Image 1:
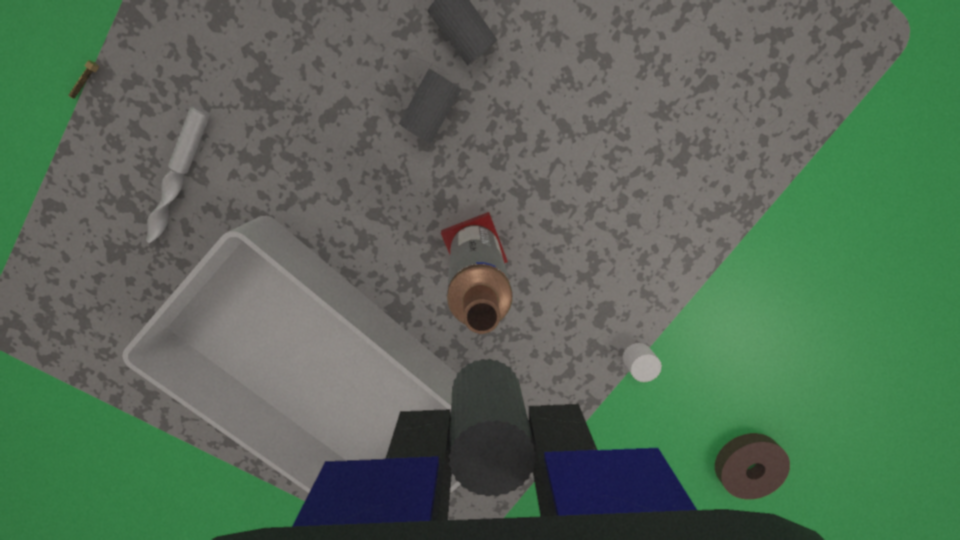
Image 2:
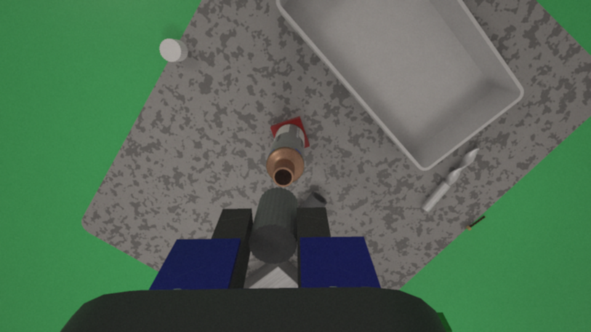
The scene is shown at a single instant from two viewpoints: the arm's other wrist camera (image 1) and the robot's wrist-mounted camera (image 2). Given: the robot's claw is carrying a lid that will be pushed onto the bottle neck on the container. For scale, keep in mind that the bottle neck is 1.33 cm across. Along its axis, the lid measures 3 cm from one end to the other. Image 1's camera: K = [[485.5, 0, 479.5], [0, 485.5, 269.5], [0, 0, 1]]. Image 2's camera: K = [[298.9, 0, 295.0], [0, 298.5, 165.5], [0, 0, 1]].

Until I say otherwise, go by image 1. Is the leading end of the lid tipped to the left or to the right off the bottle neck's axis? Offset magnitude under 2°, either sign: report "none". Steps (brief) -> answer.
Leading end at [486, 390]
30 mm back along its center line: [492, 458]
If it were straight, that would be at [492, 464]
The difference has a component of 0.1 px to the right
At about 4.66 px/mm, that's 0.1 / 4.66 = 0.0 mm
Its back end leans asin(0.0 / 30) = 0° that way
So: none
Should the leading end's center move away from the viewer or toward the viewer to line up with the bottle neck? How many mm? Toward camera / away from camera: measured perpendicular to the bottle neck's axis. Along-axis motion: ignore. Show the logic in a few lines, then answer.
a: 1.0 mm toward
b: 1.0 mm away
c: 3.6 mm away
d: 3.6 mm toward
Image 1: leading end at [486, 390], bottle neck at [482, 317]
Image 2: leading end at [278, 204], bottle neck at [283, 177]
Let g be the gap along the axis, d the offset away from image 1's camera, and s the offset to the right in image 1
s ≈ -0.9 mm
In image 1 it looks 19.9 mm out along the axis: 0.39 g + 0.92 d + 0.01 s = 19.9
In image 2 it looks 13.2 mm out along the axis: 0.39 g - 0.9 d + 0.22 s = 13.2
Solving: g = 42.6 mm, d = 3.6 mm
So: d
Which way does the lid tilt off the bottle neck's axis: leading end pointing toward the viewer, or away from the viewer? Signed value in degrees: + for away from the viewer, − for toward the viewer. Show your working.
If it were straight, the lid would be seen about 31° from end-on
It's seen about 28° from end-on
Its back end leans 31 - 28 = 3° toward the viewer, so its leading end points away from the viewer
So: 3
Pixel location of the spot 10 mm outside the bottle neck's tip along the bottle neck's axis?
[483, 328]
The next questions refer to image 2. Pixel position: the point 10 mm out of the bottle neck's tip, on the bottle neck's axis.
[282, 183]
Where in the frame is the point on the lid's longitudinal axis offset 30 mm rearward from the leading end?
[272, 244]
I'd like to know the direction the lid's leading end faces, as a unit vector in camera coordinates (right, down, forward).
[0.03, -0.39, 0.92]
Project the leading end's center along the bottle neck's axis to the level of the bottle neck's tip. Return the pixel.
[284, 172]
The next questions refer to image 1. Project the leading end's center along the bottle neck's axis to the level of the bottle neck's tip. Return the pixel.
[480, 326]
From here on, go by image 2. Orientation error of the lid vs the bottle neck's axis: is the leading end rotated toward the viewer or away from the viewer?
toward
